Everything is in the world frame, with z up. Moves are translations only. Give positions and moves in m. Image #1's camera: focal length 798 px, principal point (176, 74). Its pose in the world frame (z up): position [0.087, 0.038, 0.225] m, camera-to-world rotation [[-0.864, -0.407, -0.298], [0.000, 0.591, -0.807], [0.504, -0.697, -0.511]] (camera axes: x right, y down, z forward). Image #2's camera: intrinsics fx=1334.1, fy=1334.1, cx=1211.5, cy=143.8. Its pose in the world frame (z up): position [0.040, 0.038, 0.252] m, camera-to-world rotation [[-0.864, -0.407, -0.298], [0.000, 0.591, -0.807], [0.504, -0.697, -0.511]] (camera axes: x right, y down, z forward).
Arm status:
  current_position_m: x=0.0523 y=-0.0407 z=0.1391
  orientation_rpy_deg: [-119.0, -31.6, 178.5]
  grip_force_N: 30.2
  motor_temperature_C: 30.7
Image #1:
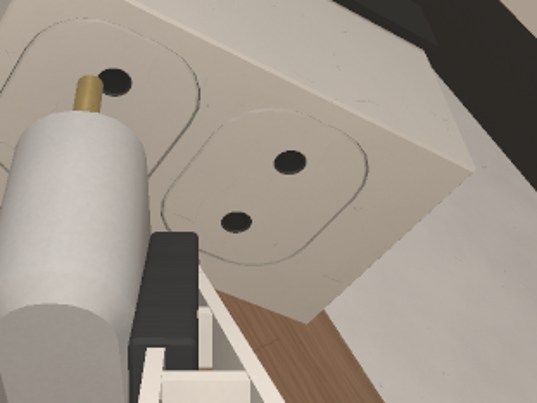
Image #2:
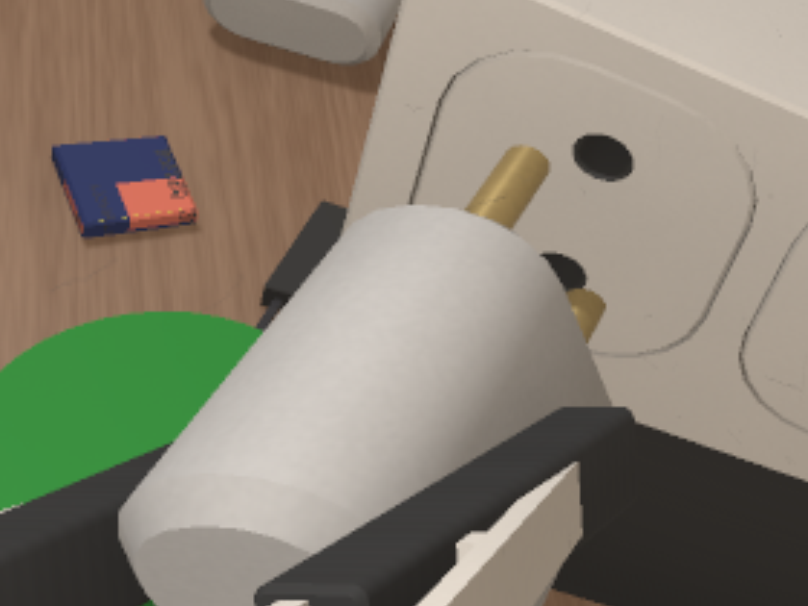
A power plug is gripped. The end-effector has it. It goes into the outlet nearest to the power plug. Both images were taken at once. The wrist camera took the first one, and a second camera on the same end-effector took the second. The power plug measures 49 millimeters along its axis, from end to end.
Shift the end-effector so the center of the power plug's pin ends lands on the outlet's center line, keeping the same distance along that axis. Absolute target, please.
x=0.0518 y=-0.0407 z=0.1348
